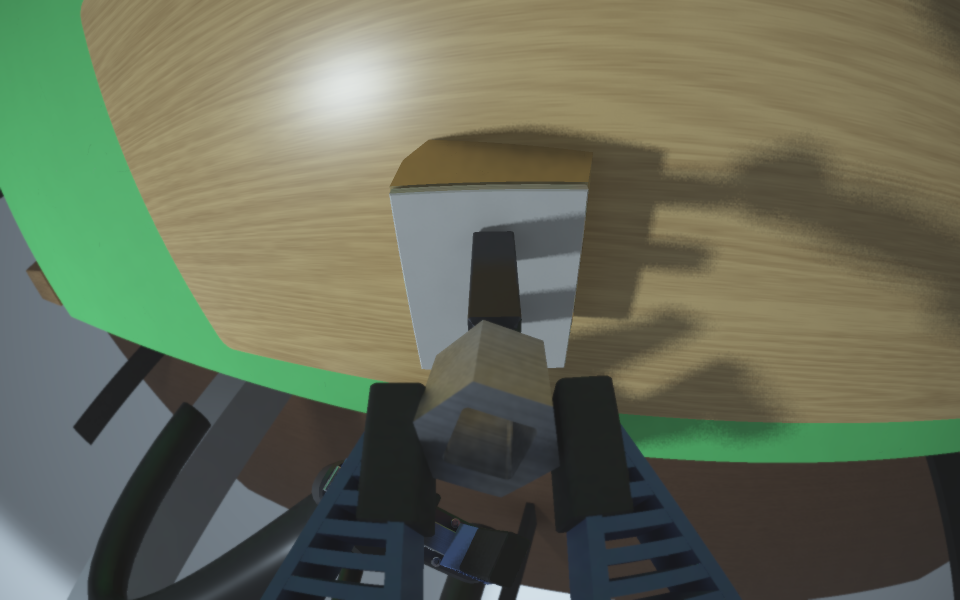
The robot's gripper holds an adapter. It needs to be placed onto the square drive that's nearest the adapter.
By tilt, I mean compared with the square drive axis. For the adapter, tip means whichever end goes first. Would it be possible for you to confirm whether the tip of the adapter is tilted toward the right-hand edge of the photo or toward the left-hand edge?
It is tilted toward the right-hand edge.
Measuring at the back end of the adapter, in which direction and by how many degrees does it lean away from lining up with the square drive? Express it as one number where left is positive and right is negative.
+2.5°
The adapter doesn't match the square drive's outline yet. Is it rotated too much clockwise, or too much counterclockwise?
It's rotated too much clockwise.
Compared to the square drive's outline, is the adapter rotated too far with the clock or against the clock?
with
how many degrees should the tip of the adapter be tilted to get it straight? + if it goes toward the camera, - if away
+19.1°
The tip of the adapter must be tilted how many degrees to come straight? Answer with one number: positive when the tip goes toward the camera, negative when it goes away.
+19.1°
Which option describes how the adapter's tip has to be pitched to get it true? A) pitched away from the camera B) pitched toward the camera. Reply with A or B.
B
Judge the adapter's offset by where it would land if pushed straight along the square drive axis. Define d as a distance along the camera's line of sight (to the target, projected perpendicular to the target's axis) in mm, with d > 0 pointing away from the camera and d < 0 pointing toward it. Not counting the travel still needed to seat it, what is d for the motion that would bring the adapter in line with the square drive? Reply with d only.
1
